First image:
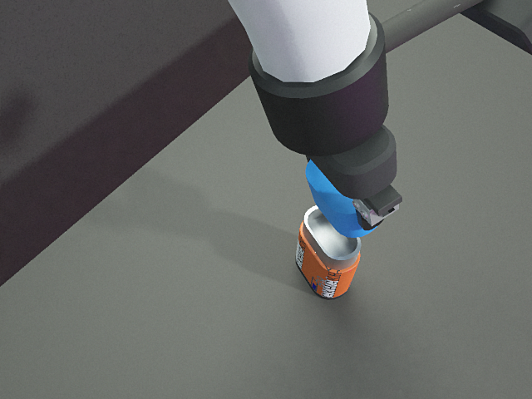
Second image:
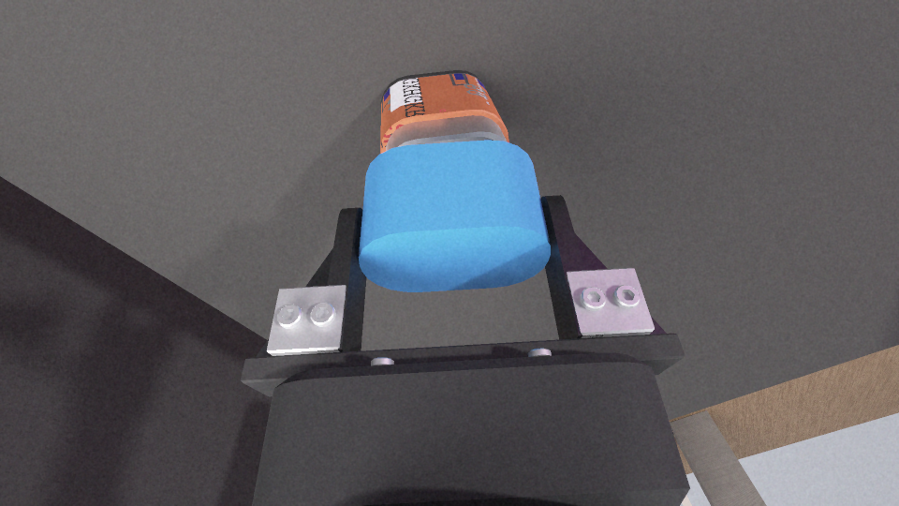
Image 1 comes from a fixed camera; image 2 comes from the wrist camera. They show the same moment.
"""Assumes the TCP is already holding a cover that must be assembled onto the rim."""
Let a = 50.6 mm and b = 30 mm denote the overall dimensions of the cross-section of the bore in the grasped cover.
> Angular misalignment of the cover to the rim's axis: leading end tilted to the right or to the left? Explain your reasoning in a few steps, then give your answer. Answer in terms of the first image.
Leading end at x=346, y=204
10 mm back along its center line: x=344, y=197
If it were straight, that would be at x=348, y=196
The difference has a component of 3.7 px to the left
At about 1.49 px/mm, that's 3.7 / 1.49 = 2.5 mm
Its tail end leans asin(2.5 / 10) = 14° that way, so its leading end points to the right
Final answer: right
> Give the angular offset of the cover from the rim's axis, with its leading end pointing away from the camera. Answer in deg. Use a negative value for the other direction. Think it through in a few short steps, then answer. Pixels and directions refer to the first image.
Leading end at x=346, y=204
10 mm back along its center line: x=344, y=197
If it were straight, that would be at x=348, y=196
The difference has a component of 1.5 px nearer to the camera
At about 1.16 px/mm, that's 1.5 / 1.16 = 1.3 mm
Its tail end leans asin(1.3 / 10) = 7° that way, so its leading end points further from the camera
Final answer: 7
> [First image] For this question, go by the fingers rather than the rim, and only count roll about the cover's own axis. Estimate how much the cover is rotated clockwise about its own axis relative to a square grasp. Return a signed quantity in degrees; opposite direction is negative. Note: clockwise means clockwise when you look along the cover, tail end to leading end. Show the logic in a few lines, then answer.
Across its leading end, its midline runs from x=326, y=218 to x=366, y=191
Square in the fingers, that would run from x=326, y=218 to x=366, y=191
So it's rolled about 0°
Final answer: 0
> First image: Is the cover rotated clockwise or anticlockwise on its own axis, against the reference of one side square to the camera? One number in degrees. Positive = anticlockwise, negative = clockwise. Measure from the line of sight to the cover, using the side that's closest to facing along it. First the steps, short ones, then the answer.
Across its leading end, its midline runs from x=326, y=218 to x=366, y=191
Square to the camera, that would run from x=322, y=210 to x=371, y=199
So it's rolled about 23° anticlockwise
Final answer: 23
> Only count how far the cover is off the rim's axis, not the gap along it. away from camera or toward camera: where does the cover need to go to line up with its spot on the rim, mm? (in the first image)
toward camera, 8.7 mm
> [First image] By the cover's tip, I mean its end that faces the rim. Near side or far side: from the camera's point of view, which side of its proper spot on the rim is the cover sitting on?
Far side
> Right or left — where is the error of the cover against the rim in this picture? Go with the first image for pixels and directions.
Right
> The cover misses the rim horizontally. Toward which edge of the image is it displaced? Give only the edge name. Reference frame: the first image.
right
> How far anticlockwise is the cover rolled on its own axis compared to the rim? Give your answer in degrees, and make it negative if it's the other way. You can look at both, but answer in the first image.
0
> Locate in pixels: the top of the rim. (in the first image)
x=332, y=231
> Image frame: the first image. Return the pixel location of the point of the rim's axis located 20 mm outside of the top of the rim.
x=335, y=215
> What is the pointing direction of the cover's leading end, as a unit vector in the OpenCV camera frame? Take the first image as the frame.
[0.27, 0.53, 0.81]
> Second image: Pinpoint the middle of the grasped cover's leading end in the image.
x=450, y=181
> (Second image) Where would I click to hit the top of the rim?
x=450, y=170
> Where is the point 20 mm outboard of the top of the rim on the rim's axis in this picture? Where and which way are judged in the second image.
x=456, y=198
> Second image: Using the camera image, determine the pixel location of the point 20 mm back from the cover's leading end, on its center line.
x=452, y=230
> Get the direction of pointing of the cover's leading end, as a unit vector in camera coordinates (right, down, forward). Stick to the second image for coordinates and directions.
[-0.04, -0.85, 0.53]
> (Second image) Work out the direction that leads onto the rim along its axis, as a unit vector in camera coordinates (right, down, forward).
[-0.12, -0.66, 0.74]
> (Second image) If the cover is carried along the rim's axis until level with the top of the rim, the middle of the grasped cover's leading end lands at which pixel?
x=442, y=148
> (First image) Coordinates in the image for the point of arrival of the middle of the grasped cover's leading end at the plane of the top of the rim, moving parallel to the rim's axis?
x=341, y=223
